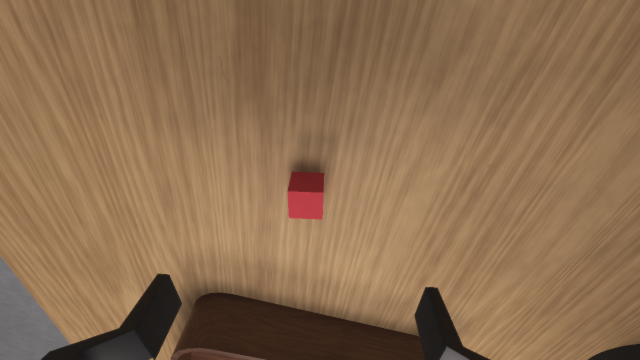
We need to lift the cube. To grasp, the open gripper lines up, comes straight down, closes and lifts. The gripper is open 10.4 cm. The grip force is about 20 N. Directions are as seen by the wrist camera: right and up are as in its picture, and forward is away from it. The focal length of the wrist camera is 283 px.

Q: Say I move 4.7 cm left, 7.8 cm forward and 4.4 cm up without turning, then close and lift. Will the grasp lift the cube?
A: No.

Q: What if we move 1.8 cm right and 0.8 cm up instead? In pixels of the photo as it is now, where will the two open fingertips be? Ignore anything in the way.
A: [219, 271] and [463, 283]

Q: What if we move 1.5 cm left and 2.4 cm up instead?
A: [142, 233] and [385, 244]

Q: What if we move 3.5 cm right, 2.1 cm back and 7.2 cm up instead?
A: [245, 110] and [541, 121]

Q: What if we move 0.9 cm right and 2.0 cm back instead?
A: [174, 310] and [464, 325]

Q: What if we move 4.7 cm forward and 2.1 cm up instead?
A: [216, 223] and [391, 231]

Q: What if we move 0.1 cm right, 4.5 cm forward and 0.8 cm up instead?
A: [217, 247] and [394, 255]

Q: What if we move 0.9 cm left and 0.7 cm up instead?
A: [156, 272] and [398, 284]

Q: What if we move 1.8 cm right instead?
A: [218, 290] and [461, 302]
